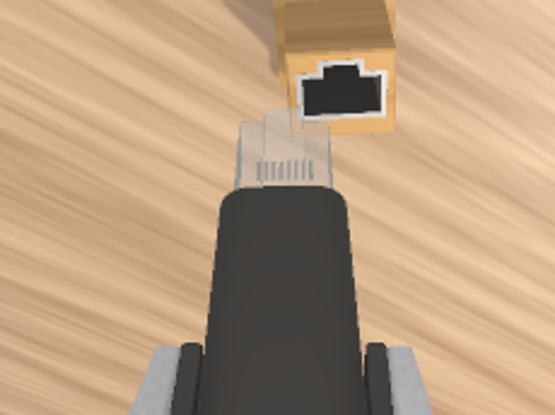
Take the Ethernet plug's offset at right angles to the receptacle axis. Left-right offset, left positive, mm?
9 mm

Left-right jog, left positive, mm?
-9 mm

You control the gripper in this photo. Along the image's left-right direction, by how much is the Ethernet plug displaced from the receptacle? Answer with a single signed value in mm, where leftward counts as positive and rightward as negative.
+9 mm

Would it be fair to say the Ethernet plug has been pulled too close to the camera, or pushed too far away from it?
pulled

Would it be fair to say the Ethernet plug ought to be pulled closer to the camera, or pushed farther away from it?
pushed
